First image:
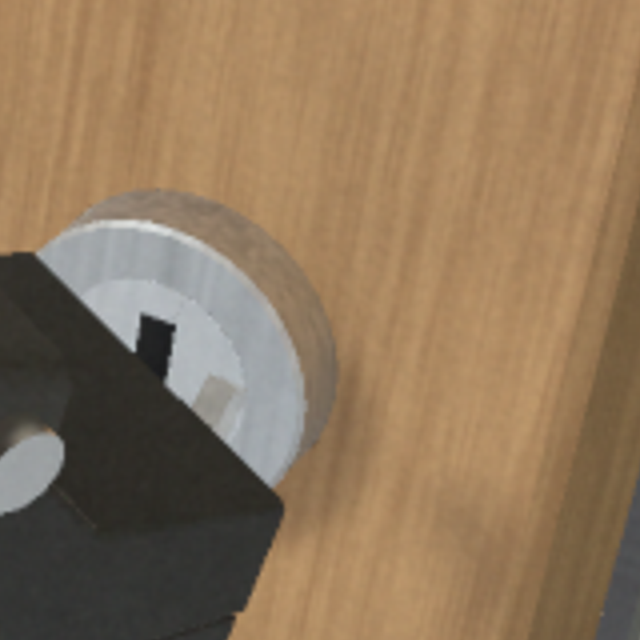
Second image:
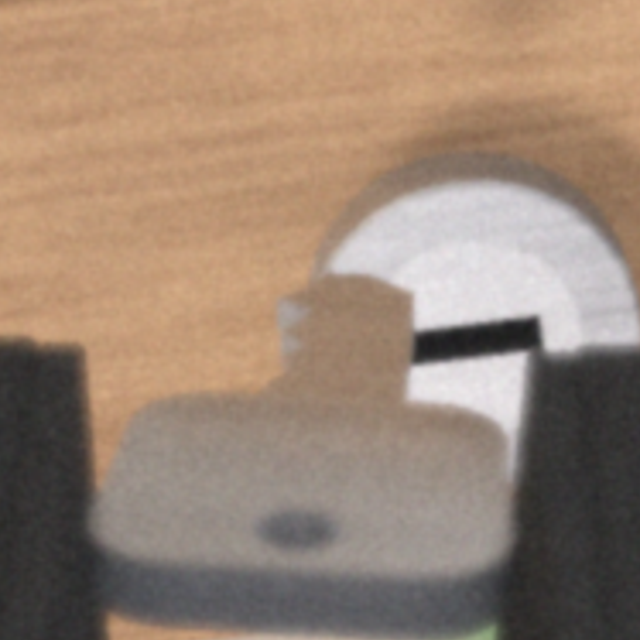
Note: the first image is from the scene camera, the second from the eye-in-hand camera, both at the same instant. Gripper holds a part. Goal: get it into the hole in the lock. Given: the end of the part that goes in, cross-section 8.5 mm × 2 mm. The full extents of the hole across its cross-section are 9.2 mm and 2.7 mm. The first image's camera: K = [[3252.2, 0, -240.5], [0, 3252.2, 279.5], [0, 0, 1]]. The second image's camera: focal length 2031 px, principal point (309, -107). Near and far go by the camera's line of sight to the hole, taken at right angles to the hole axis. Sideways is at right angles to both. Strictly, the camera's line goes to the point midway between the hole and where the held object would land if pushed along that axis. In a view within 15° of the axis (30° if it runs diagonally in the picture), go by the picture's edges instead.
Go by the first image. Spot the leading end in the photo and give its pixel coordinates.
(228, 398)
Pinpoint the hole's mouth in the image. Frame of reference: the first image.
(149, 374)
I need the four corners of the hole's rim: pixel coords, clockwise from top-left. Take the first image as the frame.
(141, 311), (176, 325), (157, 435), (123, 422)
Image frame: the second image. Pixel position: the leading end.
(347, 288)
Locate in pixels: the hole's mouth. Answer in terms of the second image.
(475, 340)
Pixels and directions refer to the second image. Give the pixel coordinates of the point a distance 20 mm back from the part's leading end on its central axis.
(323, 418)
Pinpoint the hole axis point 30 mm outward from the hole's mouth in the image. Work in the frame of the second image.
(516, 594)
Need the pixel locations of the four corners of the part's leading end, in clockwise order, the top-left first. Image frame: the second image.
(327, 272), (368, 274), (367, 304), (326, 302)
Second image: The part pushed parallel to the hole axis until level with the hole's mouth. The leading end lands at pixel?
(345, 222)
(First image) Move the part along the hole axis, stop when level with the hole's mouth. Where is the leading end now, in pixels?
(295, 331)
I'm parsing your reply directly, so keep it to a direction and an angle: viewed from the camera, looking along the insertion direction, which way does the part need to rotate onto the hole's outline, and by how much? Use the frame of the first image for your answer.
counterclockwise 9°
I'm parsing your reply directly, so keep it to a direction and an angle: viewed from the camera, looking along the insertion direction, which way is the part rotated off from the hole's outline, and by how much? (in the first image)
clockwise 9°
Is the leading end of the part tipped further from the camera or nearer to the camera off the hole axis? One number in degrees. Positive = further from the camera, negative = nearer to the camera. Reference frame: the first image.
6
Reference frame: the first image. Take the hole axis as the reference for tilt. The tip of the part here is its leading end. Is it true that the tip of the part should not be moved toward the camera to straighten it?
No
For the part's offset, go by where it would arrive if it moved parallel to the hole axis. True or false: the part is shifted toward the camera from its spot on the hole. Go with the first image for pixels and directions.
True
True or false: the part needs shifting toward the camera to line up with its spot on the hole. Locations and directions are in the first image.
False
